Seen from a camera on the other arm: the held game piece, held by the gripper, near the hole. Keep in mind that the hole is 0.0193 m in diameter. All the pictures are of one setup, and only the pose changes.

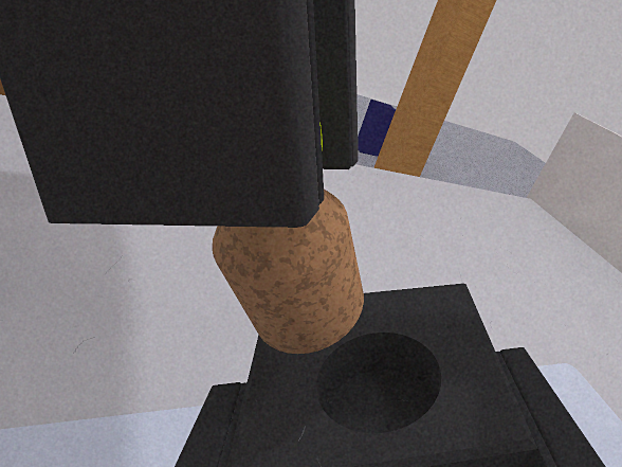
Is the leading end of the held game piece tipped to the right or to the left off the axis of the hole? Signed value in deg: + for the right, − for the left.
5.3
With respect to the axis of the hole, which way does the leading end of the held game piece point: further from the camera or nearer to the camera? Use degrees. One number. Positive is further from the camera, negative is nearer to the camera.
17.4
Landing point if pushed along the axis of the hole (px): [320, 372]
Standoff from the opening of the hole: 13.5 mm

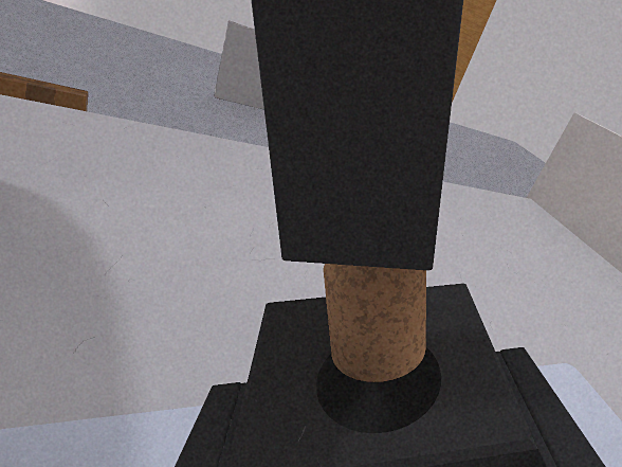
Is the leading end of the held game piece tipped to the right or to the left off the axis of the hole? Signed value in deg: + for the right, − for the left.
-0.5
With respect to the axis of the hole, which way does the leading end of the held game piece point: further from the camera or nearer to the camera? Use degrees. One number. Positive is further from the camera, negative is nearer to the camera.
-5.0
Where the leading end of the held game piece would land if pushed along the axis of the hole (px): [379, 352]
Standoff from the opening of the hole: 0.8 mm

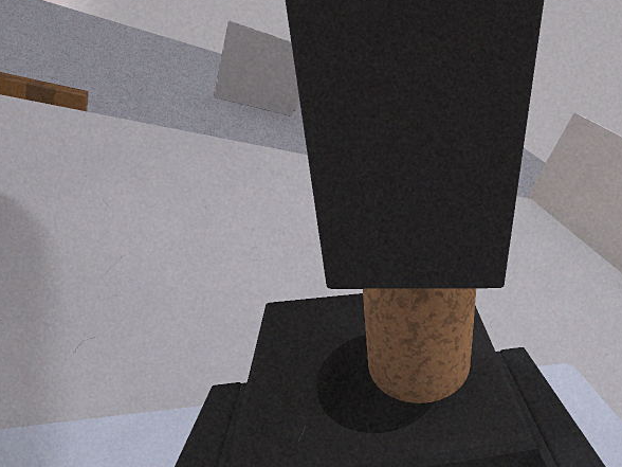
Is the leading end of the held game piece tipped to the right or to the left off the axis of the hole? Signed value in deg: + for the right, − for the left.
0.0
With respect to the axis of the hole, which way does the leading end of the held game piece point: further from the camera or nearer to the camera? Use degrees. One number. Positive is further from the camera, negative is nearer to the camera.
0.0
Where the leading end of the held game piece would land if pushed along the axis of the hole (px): [419, 376]
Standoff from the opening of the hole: 3.0 mm
